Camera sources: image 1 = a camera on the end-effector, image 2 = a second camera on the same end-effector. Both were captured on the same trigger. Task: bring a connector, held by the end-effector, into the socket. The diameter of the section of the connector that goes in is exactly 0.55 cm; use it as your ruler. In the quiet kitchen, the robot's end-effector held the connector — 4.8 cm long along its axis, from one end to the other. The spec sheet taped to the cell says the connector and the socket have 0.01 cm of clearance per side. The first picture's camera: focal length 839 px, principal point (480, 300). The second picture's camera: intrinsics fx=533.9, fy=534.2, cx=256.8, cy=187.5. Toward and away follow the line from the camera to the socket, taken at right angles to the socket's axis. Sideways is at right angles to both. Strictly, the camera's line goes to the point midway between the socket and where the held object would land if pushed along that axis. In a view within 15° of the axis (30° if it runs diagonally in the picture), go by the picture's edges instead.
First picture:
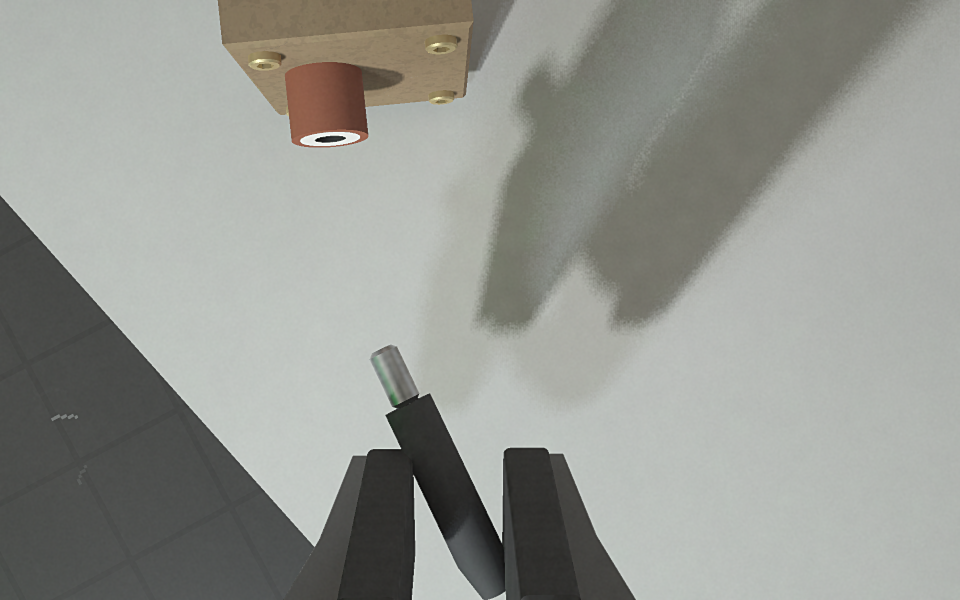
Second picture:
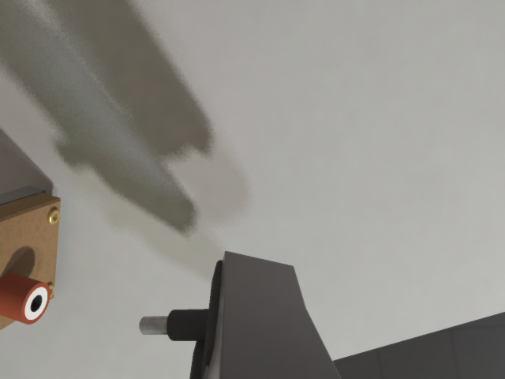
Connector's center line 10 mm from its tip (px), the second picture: (171, 325)
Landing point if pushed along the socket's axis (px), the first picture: (358, 134)
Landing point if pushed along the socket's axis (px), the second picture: (33, 290)
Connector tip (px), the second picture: (142, 325)
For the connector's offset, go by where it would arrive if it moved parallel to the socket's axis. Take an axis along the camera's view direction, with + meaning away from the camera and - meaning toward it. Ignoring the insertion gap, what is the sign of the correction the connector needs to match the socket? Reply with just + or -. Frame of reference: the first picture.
+
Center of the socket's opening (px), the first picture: (330, 139)
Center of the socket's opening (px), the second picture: (36, 303)
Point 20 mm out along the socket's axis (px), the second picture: (89, 320)
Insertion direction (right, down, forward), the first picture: [-0.11, -0.99, 0.02]
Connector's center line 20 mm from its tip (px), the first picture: (429, 449)
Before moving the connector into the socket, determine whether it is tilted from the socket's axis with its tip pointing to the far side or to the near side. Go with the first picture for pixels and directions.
Far side
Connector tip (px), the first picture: (381, 348)
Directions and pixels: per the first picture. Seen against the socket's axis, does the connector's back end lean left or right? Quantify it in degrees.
19° right
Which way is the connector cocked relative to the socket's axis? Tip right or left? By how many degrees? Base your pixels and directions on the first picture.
19° left
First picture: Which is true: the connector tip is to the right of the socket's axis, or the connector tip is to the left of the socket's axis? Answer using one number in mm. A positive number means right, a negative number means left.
5
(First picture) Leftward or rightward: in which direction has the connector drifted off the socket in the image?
Rightward
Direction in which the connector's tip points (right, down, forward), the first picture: [-0.44, -0.90, 0.04]
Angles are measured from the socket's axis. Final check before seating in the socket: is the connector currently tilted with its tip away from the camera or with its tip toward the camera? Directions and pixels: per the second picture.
It is tilted with its tip 13° away from the camera.
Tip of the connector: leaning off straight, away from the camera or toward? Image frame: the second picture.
Away
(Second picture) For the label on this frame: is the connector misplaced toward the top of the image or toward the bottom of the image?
Top
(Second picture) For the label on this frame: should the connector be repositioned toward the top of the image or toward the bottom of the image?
Bottom
